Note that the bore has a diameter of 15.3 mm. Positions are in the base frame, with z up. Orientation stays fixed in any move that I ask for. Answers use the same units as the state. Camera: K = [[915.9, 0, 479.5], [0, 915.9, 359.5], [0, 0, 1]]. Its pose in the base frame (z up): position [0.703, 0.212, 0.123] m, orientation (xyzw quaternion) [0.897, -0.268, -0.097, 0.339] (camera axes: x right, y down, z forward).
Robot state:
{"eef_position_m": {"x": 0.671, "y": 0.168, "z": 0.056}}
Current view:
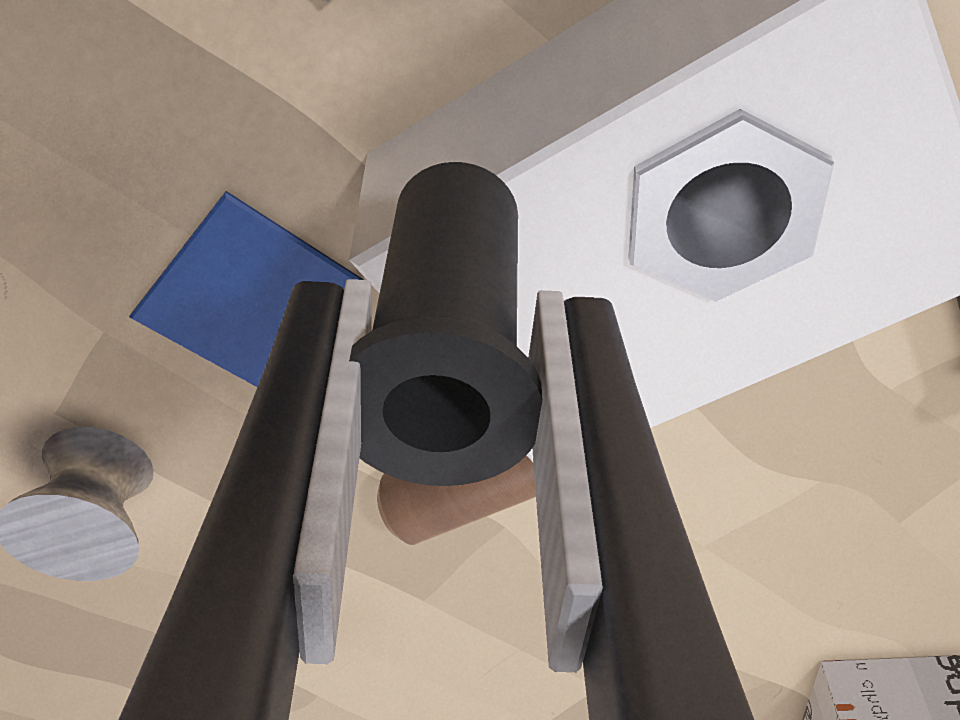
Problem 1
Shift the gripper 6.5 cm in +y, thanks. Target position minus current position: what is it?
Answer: {"x": 0.000, "y": 0.065, "z": 0.000}
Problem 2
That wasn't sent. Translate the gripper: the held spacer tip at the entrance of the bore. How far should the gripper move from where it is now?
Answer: {"x": 0.024, "y": -0.023, "z": -0.010}
